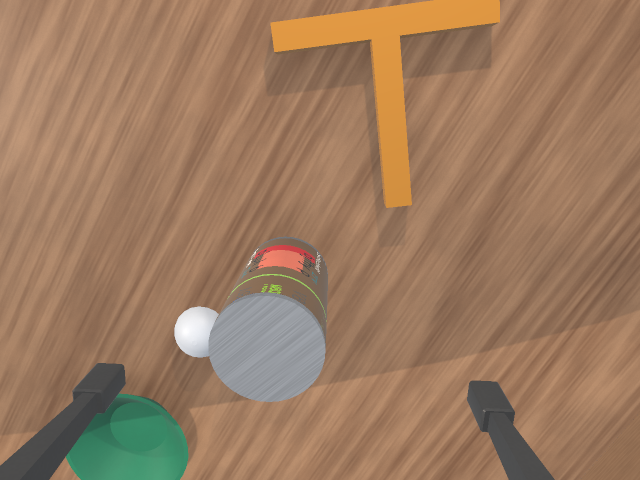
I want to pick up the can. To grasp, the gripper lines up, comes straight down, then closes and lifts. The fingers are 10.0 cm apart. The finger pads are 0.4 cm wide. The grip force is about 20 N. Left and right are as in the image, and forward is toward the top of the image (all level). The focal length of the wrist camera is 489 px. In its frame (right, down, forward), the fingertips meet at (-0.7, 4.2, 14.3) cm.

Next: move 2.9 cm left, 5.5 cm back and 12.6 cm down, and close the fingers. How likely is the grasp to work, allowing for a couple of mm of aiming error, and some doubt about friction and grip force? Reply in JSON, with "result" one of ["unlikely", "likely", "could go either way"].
{"result": "likely"}

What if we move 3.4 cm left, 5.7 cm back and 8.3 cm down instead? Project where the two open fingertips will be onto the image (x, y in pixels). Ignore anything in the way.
(139, 386) and (343, 396)

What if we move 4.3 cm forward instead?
(108, 233) and (480, 248)

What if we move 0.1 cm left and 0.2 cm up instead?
(121, 377) and (466, 393)

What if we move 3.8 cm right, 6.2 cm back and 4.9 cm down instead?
(277, 443) and (515, 455)
